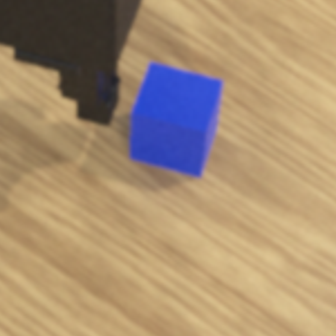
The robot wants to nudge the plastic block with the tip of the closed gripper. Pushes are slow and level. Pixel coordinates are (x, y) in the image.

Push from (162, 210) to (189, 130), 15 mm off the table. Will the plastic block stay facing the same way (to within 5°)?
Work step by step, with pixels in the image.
In the image, it goes mostly up.
The center of mass is at (175, 120). Projected to the push's height, it's at (175, 125).
The push's line passes right of the center of mass.
Pushing up, right of the center of mass, turns it counterclockwise.
Answer: No.
